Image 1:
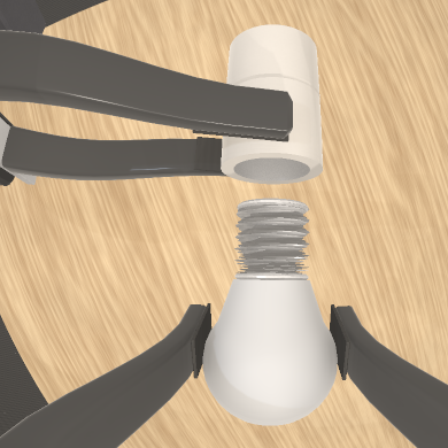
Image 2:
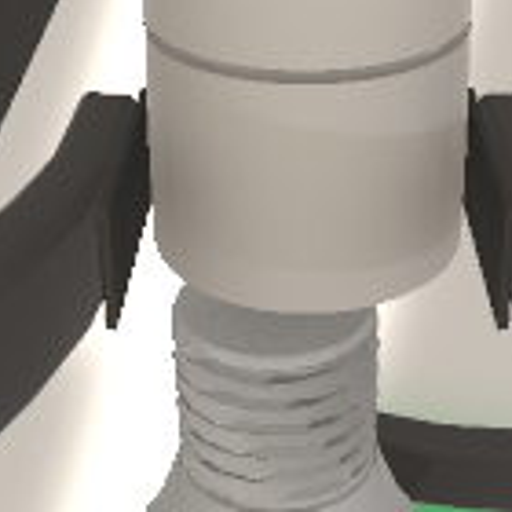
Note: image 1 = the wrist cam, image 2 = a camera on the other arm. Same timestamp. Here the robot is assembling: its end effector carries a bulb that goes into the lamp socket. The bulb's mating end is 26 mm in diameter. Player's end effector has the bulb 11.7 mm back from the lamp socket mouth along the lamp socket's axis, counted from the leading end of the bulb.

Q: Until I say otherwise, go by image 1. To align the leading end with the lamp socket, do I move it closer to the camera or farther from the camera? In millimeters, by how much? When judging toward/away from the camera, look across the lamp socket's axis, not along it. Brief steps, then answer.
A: Image 1: leading end at (272, 205), lamp socket at (271, 170)
Image 2: leading end at (274, 301), lamp socket at (307, 228)
Let g be the gap along the axis, d the offset away from image 1's camera, and s the offset to the right in image 1
s ≈ 0.4 mm
In image 1 it looks 12.4 mm out along the axis: 0.95 g + 0.3 d = 12.4
In image 2 it looks -4.0 mm across the axis (right is positive): -0.98 d + 0.2 s = -4.0
Solving: g = 11.7 mm, d = 4.2 mm
So: 4.2 mm closer
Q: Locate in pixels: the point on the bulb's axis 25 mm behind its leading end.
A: (271, 277)
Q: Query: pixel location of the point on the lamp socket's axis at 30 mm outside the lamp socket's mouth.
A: (270, 257)
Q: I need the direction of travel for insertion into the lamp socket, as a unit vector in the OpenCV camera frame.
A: [0.01, -0.95, 0.30]
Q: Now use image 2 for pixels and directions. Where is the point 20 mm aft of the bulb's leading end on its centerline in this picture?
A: (277, 419)
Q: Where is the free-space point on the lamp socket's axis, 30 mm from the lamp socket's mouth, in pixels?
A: (307, 415)
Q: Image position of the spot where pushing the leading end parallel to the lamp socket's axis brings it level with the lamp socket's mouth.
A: (273, 223)
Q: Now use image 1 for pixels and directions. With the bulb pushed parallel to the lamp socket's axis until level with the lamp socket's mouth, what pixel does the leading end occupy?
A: (273, 174)
